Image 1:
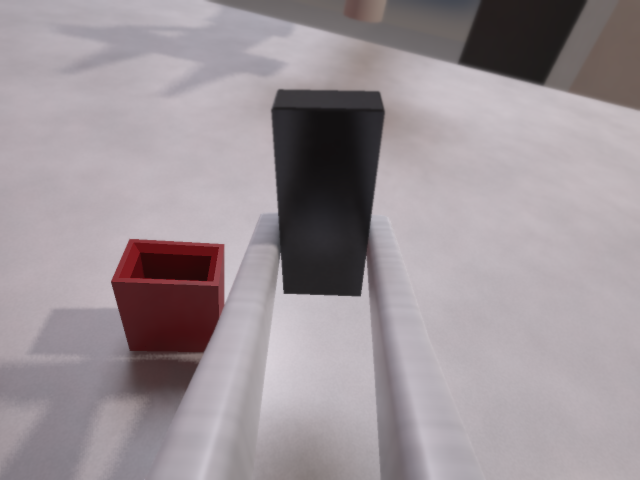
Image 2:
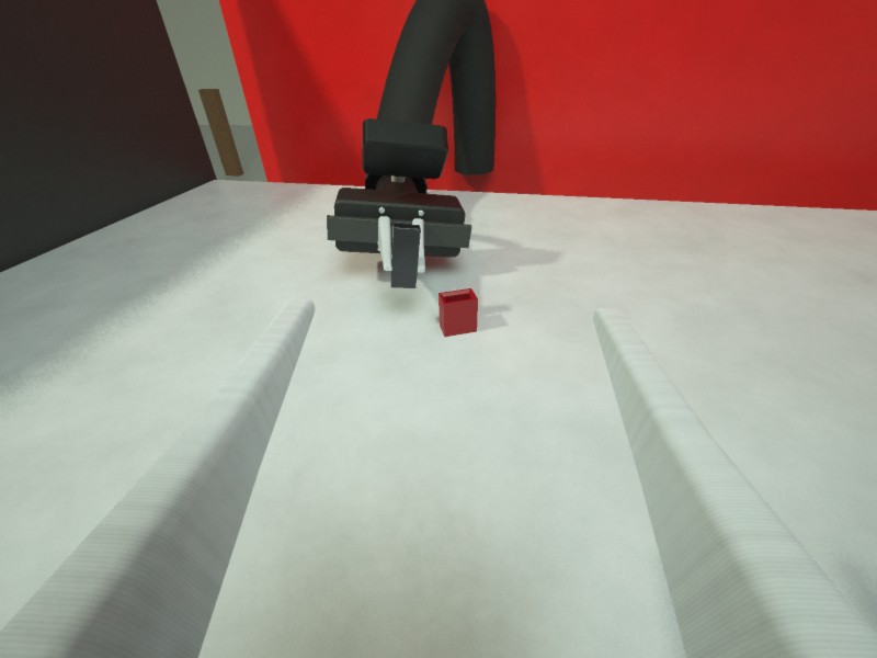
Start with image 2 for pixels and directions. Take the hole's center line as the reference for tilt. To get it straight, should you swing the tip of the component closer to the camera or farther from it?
farther
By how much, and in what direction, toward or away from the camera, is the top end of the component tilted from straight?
2° away from the camera
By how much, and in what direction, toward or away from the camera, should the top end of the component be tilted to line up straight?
2° toward the camera
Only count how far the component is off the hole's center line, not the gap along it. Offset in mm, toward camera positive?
-5.3 mm
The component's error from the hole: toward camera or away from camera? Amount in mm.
Away from camera, 5.3 mm.
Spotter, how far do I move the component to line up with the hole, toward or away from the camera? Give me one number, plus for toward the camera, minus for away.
+5.3 mm
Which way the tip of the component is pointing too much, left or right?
It points too much to the left.
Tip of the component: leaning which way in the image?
Left
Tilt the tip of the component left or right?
Right
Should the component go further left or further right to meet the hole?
right
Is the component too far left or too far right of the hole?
left
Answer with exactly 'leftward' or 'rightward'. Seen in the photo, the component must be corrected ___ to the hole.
rightward
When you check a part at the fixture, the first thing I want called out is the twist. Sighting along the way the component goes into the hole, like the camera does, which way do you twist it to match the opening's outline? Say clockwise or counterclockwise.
counterclockwise
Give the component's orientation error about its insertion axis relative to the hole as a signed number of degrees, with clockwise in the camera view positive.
7°
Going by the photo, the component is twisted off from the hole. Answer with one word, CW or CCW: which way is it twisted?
CW
